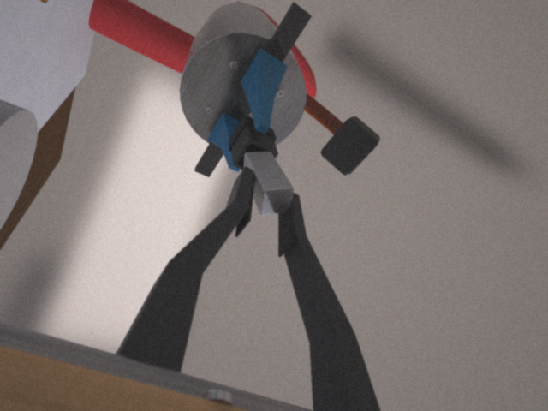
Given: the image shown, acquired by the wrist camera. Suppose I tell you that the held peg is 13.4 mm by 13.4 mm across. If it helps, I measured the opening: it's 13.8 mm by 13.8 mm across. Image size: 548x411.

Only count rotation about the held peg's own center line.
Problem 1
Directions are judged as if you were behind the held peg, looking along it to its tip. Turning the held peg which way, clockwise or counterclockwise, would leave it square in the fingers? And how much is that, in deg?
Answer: clockwise, 27.7°

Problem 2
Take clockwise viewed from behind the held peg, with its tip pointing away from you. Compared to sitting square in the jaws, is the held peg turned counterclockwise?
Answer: yes

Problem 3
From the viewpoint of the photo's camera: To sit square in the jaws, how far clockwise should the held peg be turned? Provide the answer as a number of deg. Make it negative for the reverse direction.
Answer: 27.7

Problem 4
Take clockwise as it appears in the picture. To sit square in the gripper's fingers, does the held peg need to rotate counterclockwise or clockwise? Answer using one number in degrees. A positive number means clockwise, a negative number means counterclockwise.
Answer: 27.7
